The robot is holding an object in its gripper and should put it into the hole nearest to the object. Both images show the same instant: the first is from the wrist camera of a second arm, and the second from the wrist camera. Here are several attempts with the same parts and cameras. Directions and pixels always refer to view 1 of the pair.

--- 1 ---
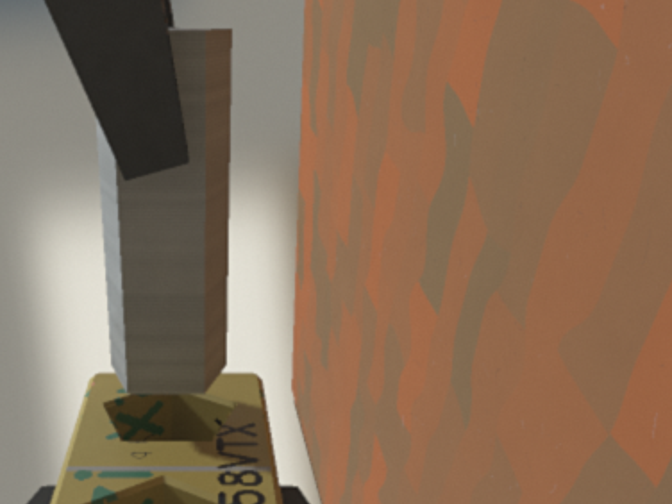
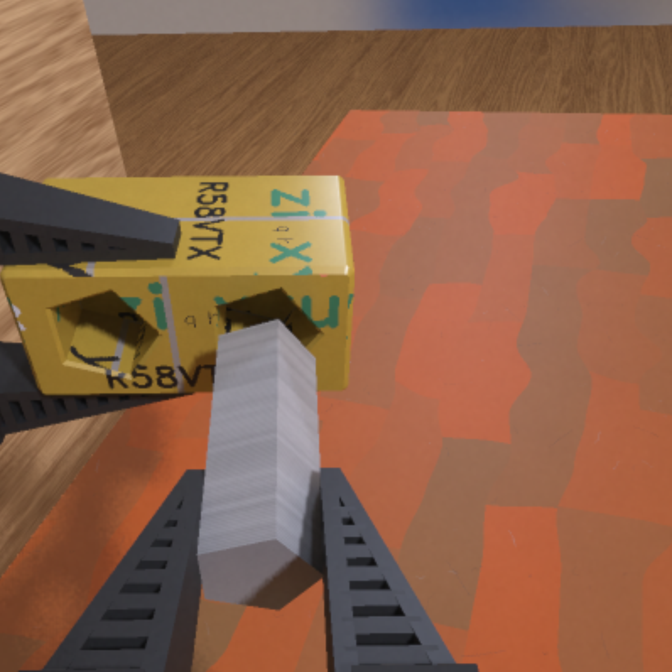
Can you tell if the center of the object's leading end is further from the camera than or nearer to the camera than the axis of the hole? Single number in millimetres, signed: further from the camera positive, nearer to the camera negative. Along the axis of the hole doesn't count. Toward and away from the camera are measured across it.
0.0
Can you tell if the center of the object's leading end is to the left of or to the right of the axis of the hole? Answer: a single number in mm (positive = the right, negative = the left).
0.0
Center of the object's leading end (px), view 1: [168, 372]
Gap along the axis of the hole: 9.5 mm

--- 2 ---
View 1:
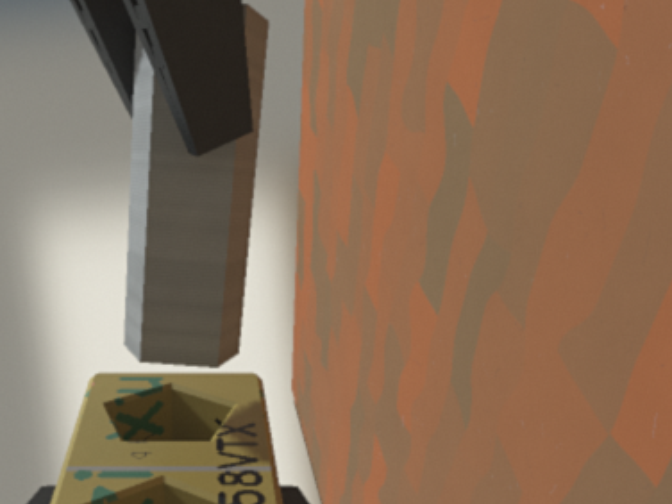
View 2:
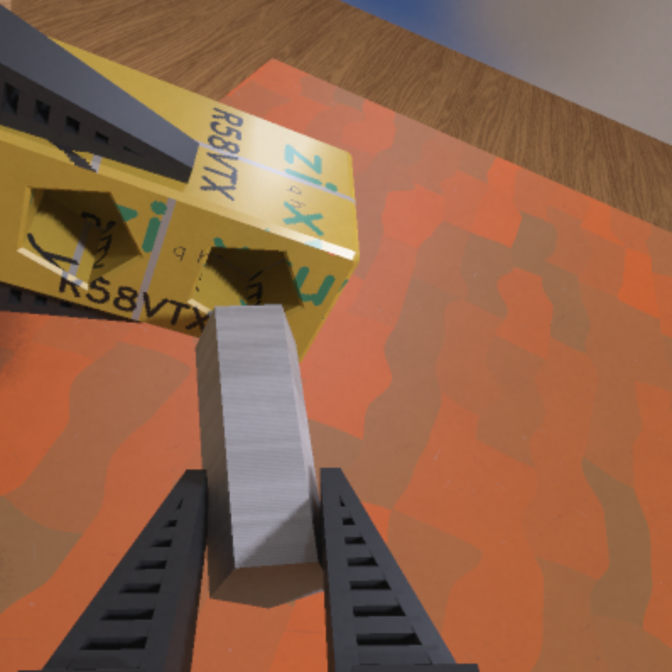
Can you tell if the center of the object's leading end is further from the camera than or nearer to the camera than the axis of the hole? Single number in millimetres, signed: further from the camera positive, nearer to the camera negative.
1.5
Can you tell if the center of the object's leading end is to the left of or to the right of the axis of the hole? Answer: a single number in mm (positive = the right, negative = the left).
2.7
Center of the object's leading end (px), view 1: [180, 353]
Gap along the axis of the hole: 13.2 mm

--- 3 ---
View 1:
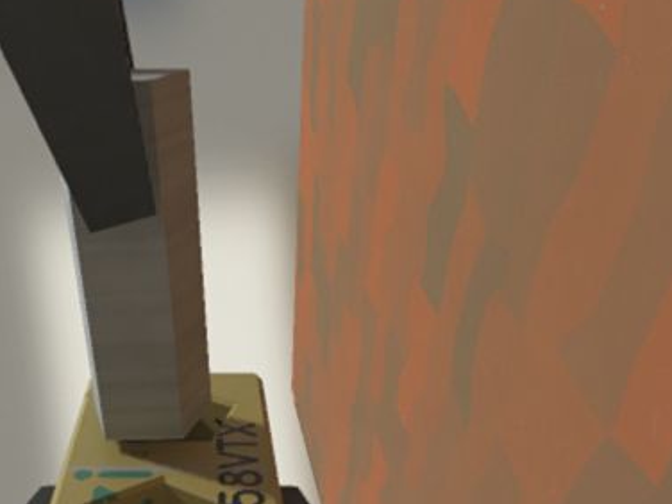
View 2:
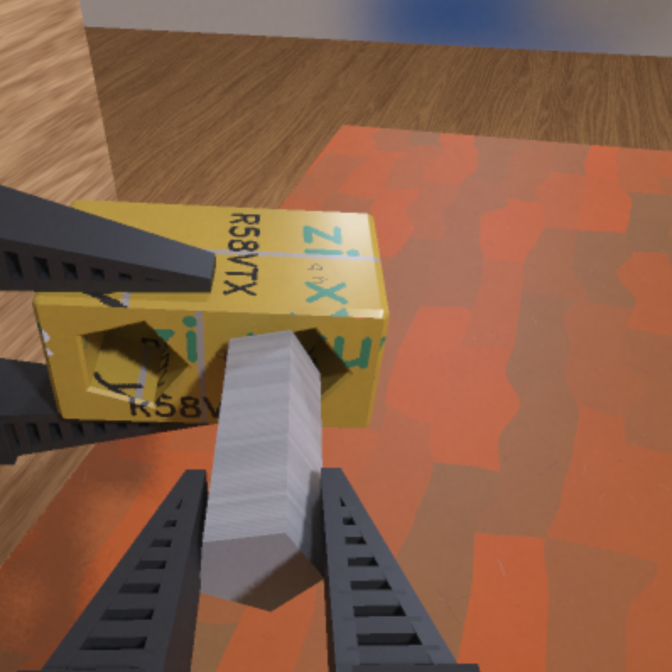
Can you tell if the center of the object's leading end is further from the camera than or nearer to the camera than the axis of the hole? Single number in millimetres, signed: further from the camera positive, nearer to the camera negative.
-6.2
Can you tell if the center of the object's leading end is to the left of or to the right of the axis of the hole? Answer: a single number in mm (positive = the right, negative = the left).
-3.9
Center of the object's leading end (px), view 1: [150, 414]
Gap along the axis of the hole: 2.9 mm

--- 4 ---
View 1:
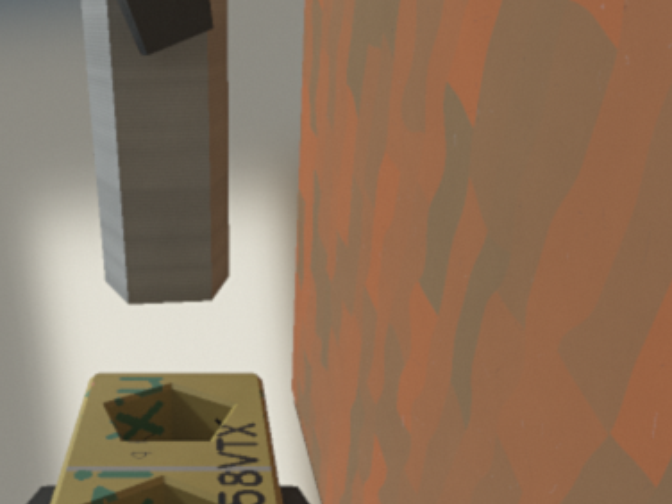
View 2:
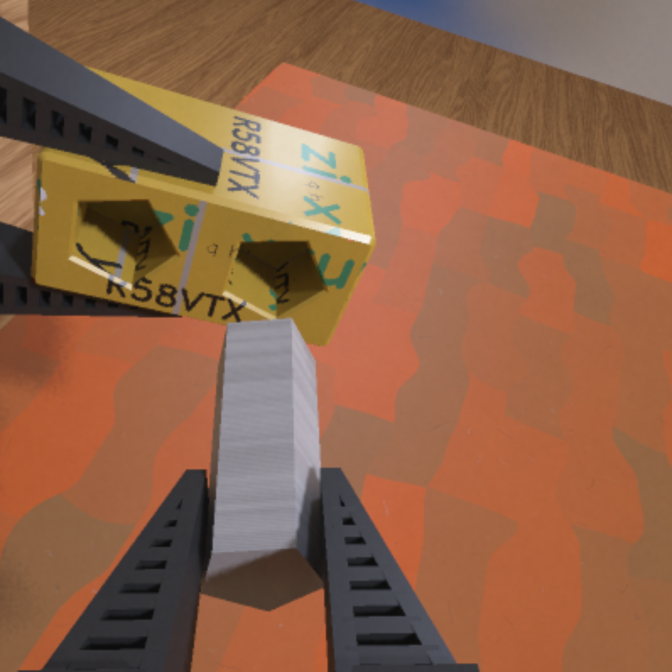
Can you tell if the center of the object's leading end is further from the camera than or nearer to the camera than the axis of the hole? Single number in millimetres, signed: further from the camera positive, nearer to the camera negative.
-2.4
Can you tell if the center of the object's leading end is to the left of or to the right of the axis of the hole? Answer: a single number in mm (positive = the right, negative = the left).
0.4
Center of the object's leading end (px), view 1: [168, 285]
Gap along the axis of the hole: 29.3 mm

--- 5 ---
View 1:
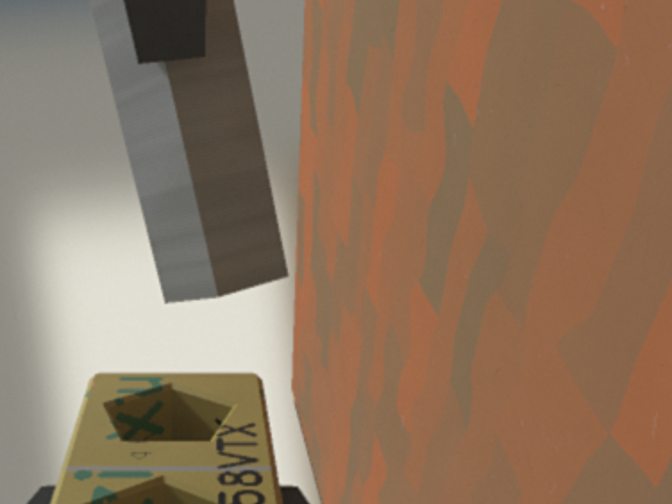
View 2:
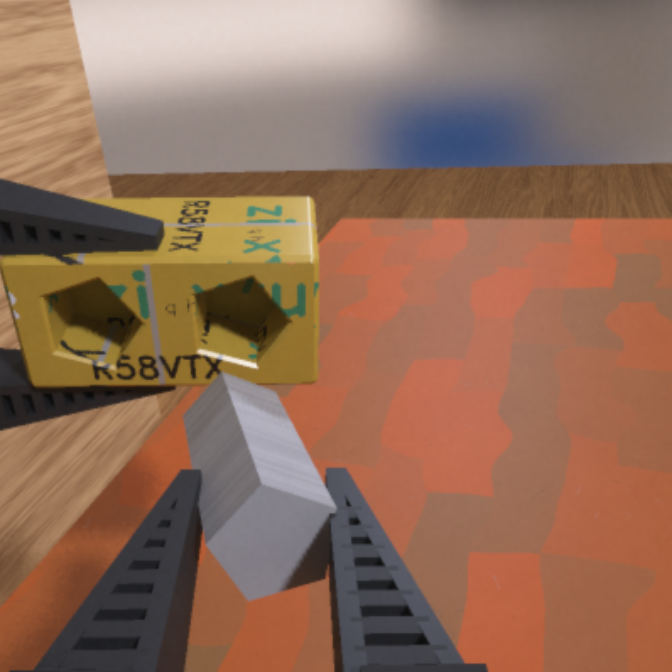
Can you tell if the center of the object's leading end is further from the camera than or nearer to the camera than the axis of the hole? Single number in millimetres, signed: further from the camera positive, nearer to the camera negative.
-0.7
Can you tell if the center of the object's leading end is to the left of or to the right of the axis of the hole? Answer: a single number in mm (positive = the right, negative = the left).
12.5
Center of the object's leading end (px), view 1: [228, 287]
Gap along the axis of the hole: 28.3 mm

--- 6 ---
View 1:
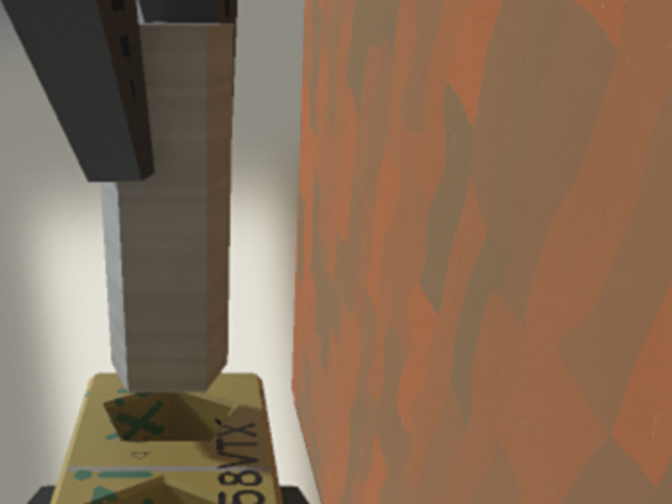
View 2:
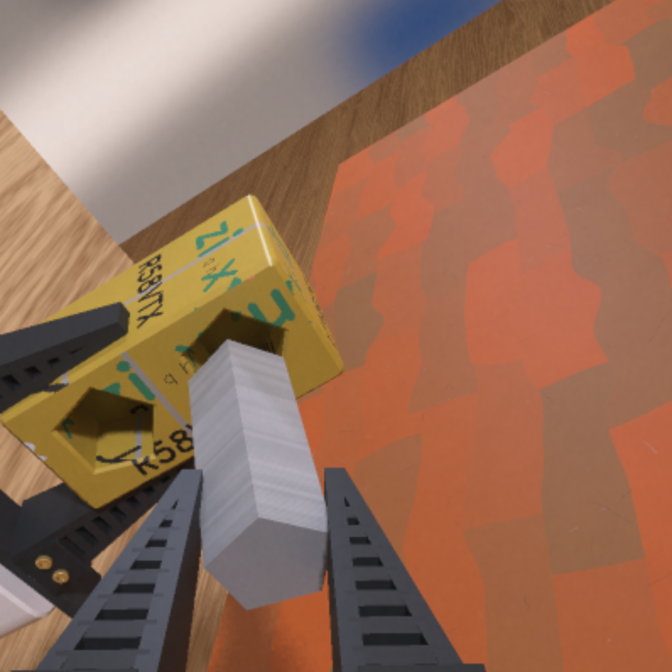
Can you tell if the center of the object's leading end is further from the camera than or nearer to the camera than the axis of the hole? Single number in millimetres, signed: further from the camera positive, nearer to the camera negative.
-1.0
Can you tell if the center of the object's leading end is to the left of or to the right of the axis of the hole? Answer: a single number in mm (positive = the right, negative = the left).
0.2
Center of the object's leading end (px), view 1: [169, 370]
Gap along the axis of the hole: 10.4 mm
